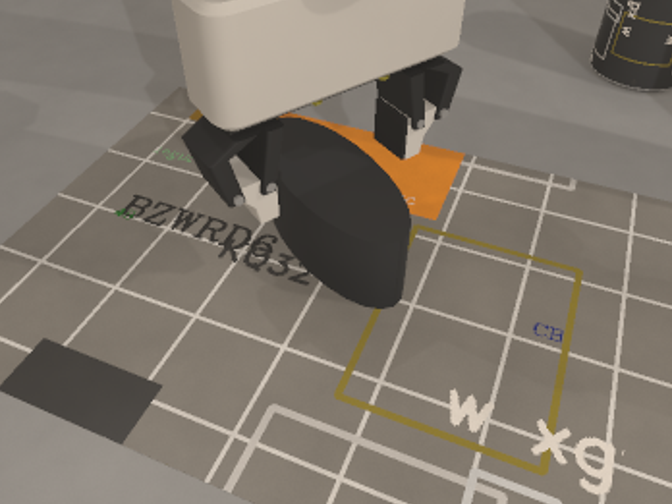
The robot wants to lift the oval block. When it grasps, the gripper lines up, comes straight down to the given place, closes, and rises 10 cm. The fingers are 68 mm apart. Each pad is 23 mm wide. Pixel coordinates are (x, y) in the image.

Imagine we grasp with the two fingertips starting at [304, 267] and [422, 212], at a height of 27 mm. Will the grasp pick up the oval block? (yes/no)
yes
